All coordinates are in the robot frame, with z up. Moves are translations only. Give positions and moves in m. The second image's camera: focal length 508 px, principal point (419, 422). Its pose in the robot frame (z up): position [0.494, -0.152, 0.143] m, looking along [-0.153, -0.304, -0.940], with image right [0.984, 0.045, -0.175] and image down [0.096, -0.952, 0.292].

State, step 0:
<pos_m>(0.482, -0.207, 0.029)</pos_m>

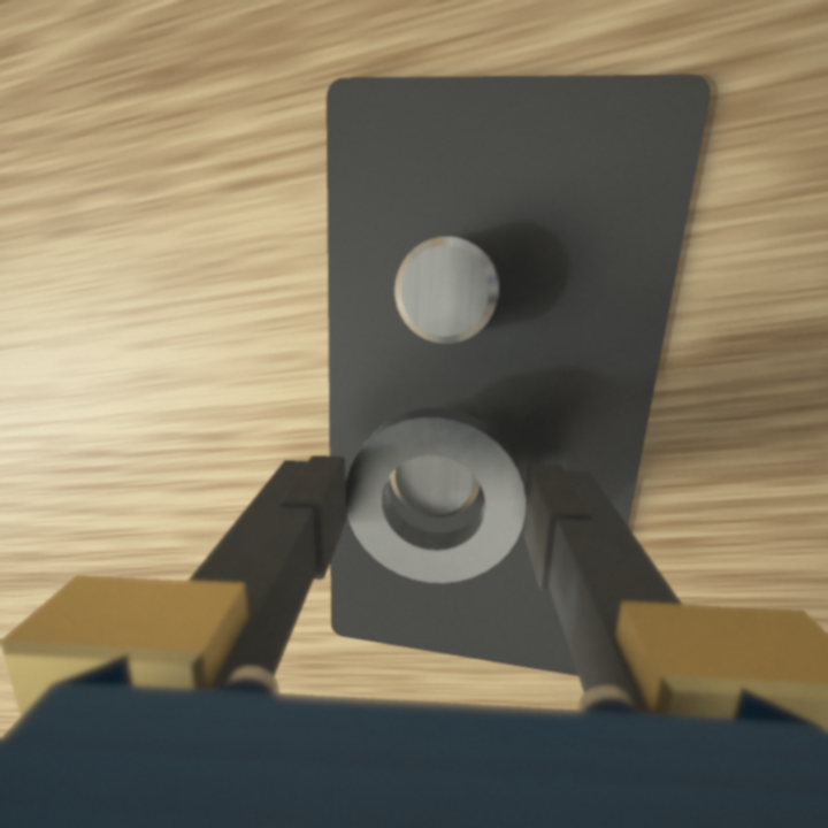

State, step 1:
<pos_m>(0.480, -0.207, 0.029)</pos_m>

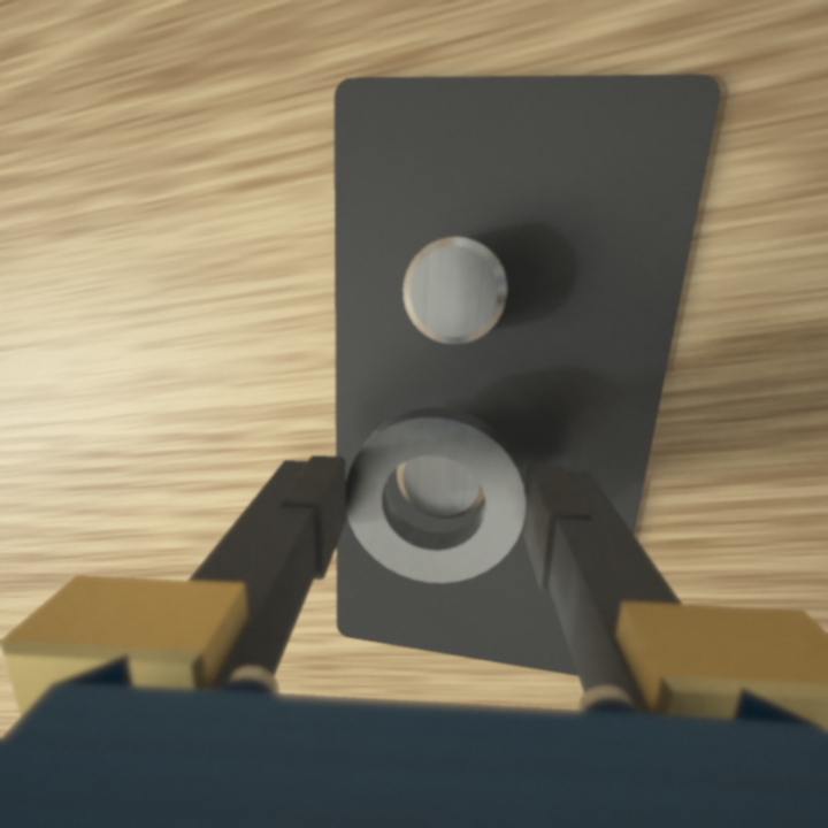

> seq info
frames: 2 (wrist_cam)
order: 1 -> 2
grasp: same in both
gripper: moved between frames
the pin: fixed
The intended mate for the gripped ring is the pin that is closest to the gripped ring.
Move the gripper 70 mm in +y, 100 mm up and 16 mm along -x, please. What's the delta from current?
(-0.016, 0.070, 0.100)
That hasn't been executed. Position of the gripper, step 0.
(0.482, -0.207, 0.029)
